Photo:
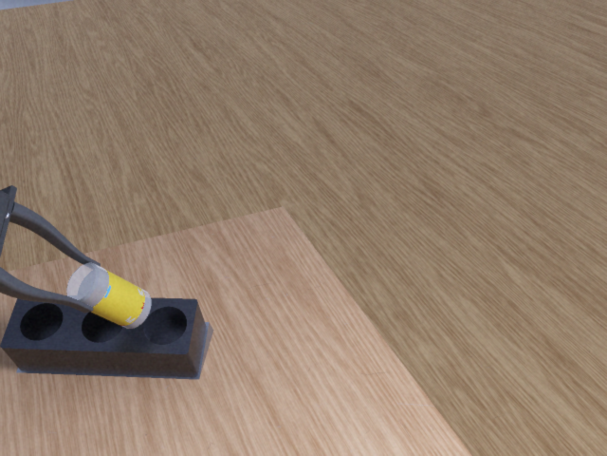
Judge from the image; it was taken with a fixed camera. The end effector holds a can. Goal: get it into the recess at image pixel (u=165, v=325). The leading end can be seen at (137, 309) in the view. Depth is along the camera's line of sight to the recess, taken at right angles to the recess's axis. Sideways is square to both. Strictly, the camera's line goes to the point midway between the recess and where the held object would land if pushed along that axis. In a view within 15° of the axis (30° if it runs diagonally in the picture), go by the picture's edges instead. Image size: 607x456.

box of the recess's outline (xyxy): [143, 306, 186, 344]
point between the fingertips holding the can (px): (94, 288)
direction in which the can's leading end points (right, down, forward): [0.52, 0.43, 0.74]
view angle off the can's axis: 50°
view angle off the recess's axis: 33°
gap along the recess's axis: 20.0 mm
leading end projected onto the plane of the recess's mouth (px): (142, 320)
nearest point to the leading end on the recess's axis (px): (160, 314)
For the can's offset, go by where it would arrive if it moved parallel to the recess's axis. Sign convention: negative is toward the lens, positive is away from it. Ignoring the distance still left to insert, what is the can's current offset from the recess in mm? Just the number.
15.8
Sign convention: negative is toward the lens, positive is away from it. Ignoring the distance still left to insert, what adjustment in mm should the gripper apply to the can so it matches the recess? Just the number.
-15.8
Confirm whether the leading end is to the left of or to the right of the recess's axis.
left
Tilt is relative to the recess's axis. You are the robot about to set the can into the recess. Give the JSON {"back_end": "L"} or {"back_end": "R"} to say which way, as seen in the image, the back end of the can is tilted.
{"back_end": "L"}
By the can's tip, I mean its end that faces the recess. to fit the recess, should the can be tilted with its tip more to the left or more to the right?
left
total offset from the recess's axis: 23.5 mm
